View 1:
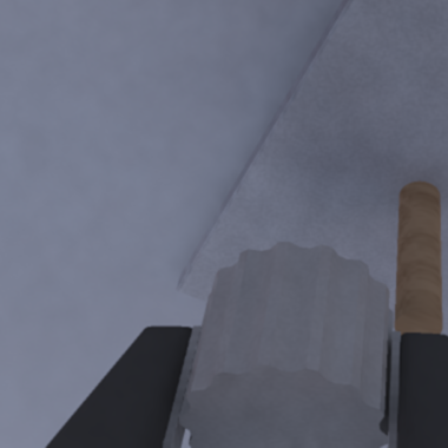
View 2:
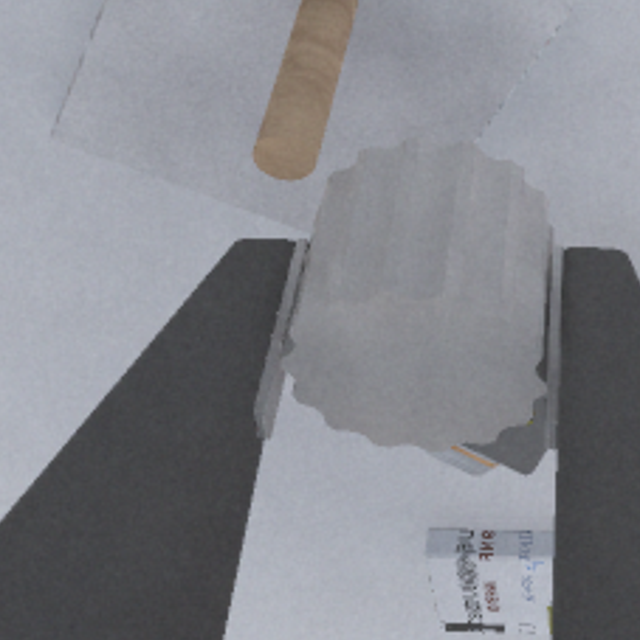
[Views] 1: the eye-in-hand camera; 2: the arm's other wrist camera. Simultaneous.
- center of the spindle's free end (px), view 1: [418, 327]
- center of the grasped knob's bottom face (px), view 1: [301, 306]
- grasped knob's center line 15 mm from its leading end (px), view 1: [290, 383]
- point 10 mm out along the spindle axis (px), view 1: [418, 375]
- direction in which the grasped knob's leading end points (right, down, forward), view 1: [0.05, -0.60, 0.80]
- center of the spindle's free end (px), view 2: [284, 158]
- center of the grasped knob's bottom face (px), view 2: [436, 220]
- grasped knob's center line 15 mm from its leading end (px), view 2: [422, 317]
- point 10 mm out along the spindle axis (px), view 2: [267, 218]
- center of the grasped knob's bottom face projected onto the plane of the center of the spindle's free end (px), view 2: [438, 203]
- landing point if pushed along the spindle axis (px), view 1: [303, 293]
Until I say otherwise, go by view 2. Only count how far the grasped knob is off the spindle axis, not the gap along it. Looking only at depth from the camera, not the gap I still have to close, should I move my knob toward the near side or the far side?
Toward the near side.
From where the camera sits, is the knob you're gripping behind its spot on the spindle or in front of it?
Behind
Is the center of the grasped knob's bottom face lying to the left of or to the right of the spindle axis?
right
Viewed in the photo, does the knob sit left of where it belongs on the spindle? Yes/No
No
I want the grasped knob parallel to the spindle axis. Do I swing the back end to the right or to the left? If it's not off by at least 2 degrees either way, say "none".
none
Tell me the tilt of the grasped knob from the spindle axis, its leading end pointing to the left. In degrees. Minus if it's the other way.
0
